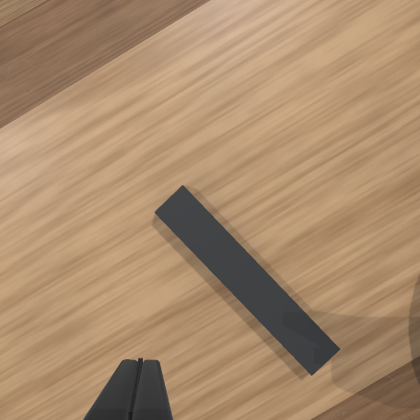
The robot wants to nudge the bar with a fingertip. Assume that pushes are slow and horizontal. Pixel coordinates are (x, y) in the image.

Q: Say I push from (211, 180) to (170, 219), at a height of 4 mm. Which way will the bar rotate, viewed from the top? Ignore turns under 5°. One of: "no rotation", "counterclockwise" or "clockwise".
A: counterclockwise
